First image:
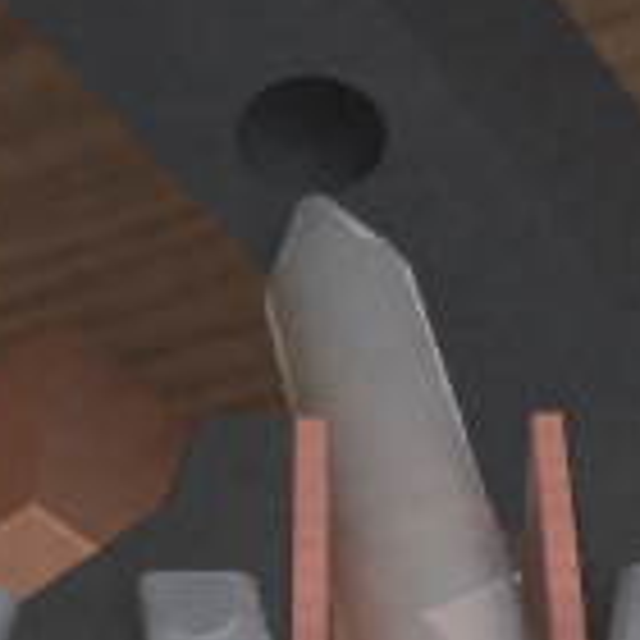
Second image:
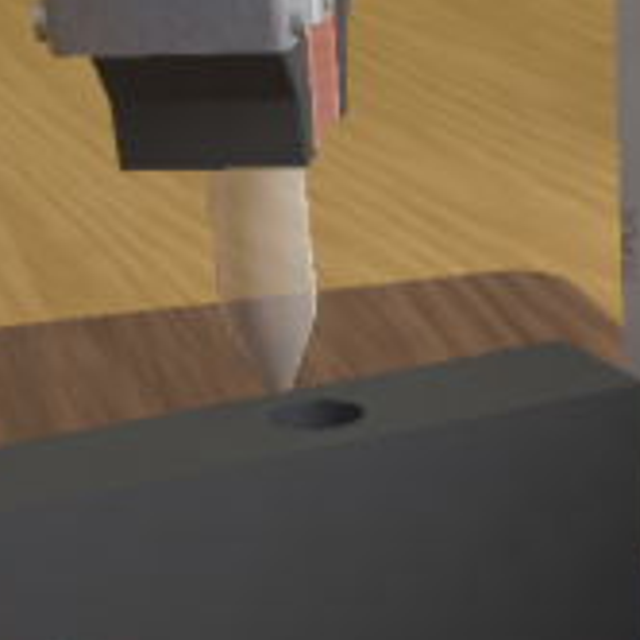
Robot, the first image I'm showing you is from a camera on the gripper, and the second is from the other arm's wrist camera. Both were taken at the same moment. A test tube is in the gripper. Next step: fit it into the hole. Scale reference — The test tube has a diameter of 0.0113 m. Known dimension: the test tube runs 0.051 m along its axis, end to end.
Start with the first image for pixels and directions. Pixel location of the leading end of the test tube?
(313, 209)
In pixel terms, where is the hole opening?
(311, 137)
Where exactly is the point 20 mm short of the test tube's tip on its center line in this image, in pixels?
(366, 385)
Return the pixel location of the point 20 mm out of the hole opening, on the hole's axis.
(310, 311)
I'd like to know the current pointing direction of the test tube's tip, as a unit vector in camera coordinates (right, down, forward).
[-0.21, -0.70, 0.69]
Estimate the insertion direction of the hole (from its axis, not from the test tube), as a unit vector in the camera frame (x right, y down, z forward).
[-0.02, -0.71, 0.70]
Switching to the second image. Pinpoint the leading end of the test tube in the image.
(278, 388)
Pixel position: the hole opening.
(316, 415)
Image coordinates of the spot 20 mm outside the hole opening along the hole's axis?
(305, 251)
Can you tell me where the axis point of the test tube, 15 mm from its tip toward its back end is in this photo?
(265, 274)
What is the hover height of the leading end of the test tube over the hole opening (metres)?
0.0034
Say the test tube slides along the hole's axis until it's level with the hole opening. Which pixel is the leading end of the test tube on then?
(280, 415)
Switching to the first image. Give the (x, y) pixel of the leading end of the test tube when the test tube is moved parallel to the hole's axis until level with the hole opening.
(314, 181)
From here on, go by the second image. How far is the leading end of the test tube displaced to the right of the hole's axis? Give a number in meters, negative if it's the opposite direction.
-0.0043
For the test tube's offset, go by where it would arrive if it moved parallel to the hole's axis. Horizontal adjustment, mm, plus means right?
4.3 mm
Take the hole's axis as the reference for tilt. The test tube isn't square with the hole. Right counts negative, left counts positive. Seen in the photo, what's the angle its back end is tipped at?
2°
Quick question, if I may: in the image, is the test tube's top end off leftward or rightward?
It is off 2° leftward.
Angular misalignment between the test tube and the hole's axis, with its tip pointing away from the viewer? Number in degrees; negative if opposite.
11
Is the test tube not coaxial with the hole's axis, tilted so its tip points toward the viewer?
No
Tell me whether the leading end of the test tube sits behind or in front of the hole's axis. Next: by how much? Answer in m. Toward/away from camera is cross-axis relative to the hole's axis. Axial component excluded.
0.0008 m behind
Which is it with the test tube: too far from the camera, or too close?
Too far from the camera, 0.8 mm.
